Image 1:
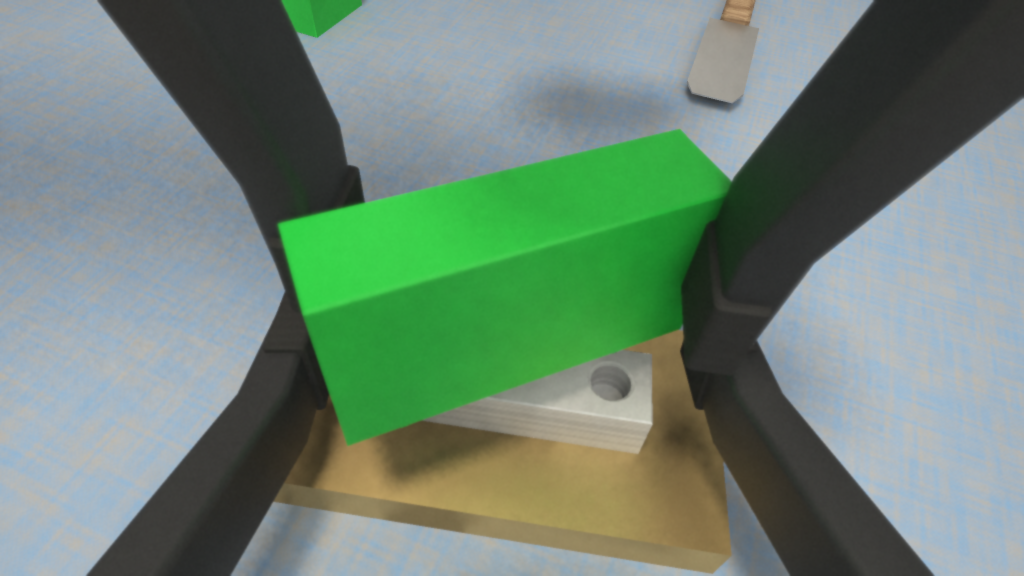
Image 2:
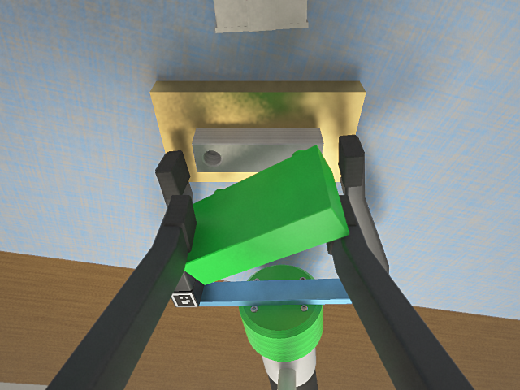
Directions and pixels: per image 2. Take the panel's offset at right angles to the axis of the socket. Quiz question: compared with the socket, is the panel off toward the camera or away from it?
Away from it

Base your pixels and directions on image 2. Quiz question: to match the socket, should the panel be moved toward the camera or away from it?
Toward it

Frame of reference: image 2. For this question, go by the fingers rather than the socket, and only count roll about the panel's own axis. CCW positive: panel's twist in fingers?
+31.6°

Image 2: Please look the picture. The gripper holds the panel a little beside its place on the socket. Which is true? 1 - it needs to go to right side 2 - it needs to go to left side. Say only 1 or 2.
2

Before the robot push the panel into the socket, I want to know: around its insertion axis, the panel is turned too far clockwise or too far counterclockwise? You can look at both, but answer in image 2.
Too far counterclockwise

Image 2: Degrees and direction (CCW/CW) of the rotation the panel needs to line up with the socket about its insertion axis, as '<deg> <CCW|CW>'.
31.6 CW
